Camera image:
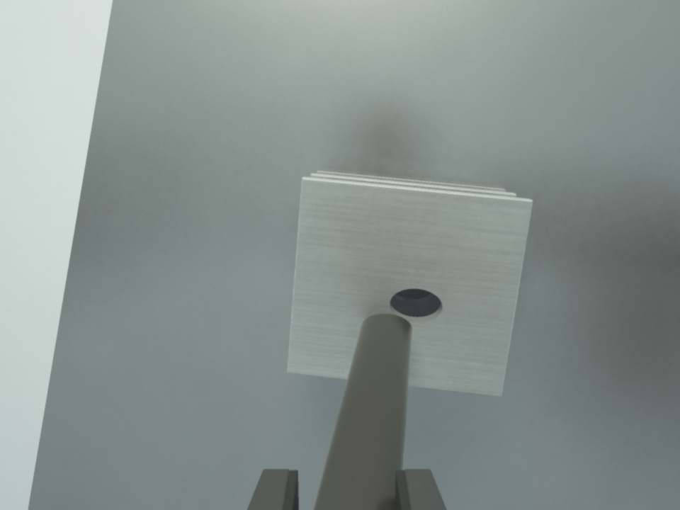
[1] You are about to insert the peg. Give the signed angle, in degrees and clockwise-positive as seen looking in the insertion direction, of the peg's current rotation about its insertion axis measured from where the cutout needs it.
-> -5°
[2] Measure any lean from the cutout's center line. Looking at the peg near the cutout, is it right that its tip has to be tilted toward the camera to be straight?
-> No
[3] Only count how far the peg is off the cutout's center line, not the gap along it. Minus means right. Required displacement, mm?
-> -9 mm
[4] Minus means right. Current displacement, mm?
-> 9 mm
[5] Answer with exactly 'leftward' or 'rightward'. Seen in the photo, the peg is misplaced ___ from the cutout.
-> leftward
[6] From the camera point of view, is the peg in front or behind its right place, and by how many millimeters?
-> Behind, 4 mm
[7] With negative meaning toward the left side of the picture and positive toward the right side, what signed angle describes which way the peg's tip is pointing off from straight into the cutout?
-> +5°
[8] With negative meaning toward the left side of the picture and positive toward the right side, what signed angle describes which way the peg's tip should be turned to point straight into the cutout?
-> -5°
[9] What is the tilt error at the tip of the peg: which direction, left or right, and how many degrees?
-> Right, 5°
